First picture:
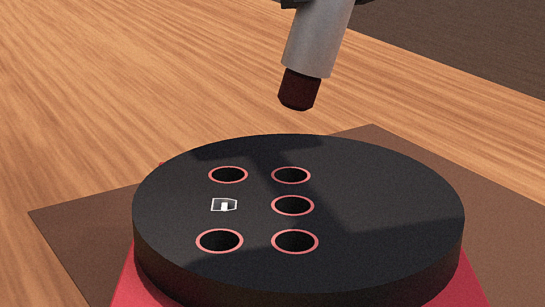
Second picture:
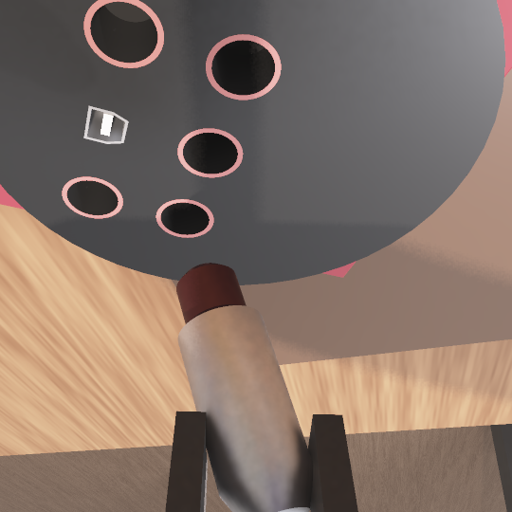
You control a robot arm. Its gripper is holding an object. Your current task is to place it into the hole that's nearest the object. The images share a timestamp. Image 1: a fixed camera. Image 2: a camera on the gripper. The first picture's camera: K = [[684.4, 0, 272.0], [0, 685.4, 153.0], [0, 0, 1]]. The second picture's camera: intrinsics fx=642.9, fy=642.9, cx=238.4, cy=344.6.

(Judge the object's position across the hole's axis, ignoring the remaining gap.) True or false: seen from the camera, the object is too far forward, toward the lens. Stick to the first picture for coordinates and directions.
False
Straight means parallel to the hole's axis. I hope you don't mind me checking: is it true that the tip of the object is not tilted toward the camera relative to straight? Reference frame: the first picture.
No
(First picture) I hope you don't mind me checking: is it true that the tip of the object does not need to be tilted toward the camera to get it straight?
Yes
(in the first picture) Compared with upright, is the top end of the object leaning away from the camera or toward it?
away
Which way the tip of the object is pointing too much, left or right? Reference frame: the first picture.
It points too much to the left.
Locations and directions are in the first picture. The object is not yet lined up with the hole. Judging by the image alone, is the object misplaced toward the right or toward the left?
Toward the left
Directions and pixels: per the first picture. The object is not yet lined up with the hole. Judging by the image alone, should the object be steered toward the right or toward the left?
Toward the right
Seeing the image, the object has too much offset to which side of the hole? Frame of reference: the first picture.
The left
